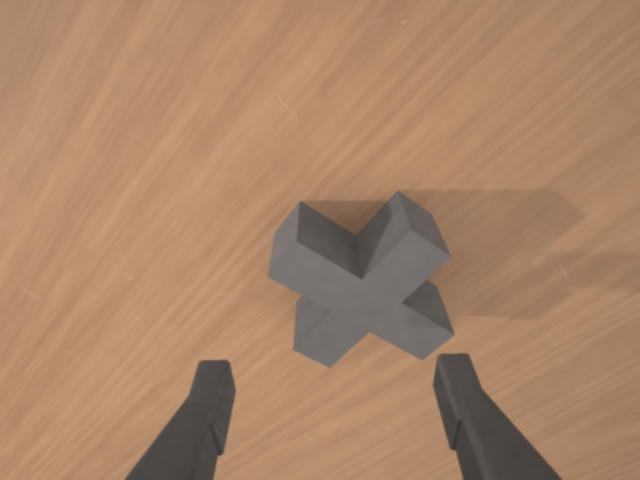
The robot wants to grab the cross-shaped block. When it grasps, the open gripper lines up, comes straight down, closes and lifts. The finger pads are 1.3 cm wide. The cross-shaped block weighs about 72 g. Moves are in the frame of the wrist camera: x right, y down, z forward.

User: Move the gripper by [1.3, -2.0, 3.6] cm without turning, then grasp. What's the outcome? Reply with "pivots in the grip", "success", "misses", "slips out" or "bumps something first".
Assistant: success

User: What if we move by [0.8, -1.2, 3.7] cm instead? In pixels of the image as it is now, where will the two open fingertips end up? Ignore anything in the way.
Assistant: [271, 316] and [428, 312]

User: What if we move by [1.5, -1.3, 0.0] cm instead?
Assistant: [281, 335] and [483, 329]

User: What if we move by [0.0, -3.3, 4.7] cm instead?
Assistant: [256, 265] and [404, 260]
